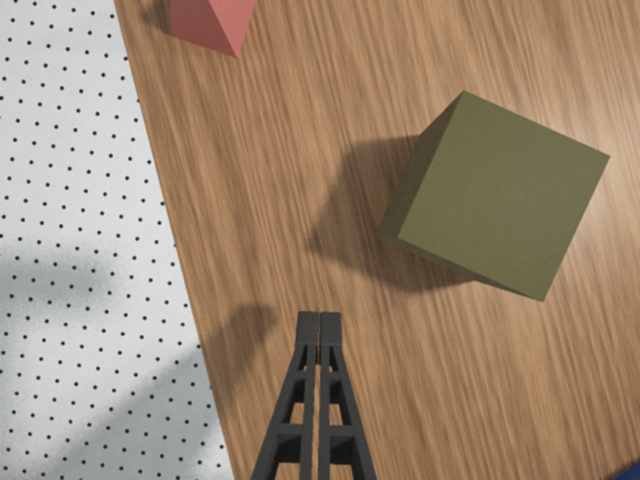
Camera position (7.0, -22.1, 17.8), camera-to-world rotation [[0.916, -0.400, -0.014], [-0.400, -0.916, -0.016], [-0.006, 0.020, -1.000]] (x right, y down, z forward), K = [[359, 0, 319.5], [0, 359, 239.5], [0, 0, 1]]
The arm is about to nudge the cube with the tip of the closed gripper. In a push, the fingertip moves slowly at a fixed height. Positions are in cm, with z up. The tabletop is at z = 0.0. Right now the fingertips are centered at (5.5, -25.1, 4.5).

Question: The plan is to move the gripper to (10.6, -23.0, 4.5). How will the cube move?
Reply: It slides, and turns clockwise by about 15° (seen from above).
